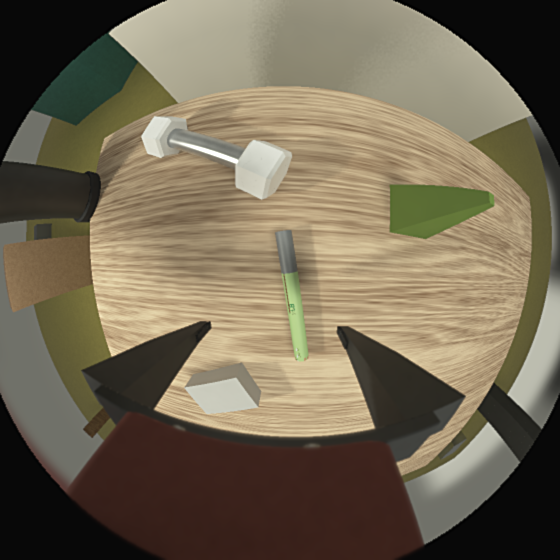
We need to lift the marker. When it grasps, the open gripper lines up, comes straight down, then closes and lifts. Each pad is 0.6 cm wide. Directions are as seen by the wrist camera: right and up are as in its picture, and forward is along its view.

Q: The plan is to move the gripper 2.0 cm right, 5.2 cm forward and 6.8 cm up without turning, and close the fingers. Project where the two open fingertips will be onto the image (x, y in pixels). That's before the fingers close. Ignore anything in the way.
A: (248, 244) and (340, 246)

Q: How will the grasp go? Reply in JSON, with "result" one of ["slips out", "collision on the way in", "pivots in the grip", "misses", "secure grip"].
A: {"result": "secure grip"}
